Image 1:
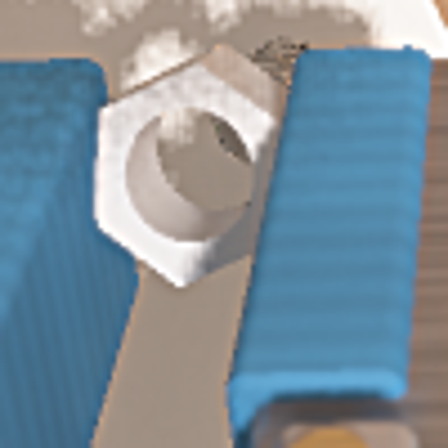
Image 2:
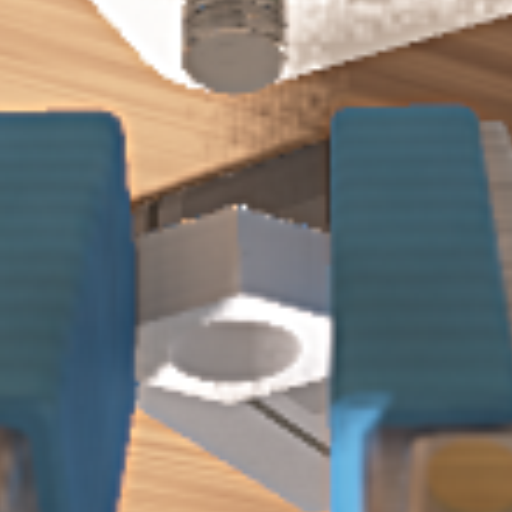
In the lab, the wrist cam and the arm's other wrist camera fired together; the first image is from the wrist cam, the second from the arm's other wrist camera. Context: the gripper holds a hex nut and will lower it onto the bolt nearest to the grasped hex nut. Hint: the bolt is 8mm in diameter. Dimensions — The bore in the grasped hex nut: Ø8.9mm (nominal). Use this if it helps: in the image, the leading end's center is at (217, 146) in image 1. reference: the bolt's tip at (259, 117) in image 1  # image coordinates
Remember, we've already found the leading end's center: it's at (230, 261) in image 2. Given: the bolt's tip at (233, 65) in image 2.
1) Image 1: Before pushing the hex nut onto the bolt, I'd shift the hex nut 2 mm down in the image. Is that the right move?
Not yet. Tilt the hex nut's tail end 3.3 deg right, pivoting on its leading end. Then make that move, and push it straight on.
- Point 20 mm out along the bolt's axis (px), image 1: (202, 193)
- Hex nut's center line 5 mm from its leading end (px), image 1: (196, 167)
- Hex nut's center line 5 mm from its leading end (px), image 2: (233, 327)
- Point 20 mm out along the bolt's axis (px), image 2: (227, 310)
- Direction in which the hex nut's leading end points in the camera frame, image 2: [-0.06, -0.77, 0.64]
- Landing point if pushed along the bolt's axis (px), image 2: (234, 80)
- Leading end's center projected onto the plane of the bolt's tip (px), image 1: (258, 93)
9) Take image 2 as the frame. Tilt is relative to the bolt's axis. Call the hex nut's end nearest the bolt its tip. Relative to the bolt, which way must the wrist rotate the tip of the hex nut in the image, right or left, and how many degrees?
Right, 3.3 degrees
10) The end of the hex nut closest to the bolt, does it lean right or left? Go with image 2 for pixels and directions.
It leans left.
